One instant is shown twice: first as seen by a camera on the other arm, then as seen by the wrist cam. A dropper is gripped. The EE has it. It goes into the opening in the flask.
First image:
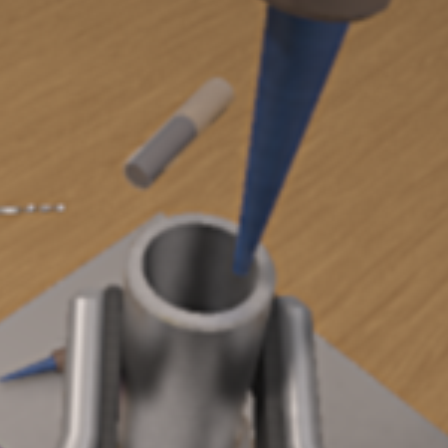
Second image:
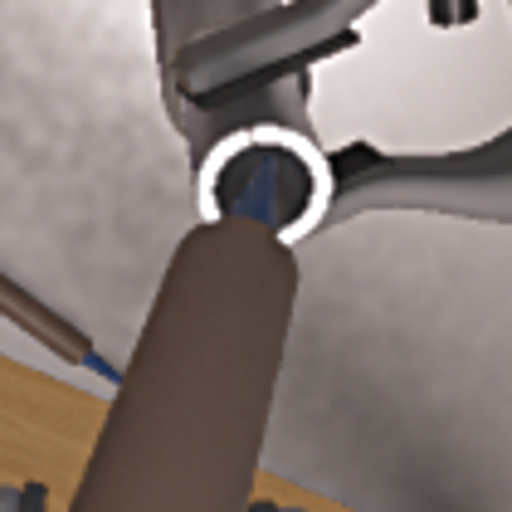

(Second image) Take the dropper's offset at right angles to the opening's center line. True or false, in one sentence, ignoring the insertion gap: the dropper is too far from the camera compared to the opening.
False, it is not too far from the camera.
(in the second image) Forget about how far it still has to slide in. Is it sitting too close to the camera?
Yes
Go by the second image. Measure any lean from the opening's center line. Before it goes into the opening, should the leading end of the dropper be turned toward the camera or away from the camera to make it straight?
toward
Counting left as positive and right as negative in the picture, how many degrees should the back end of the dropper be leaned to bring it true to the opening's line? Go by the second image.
-11.6°
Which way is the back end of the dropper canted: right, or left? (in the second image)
It's canted left.
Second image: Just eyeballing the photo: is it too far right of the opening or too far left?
It's too far right.
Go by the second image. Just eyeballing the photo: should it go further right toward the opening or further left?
It should go further left.
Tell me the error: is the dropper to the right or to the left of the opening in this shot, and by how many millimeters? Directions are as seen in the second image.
To the right, 2 millimeters
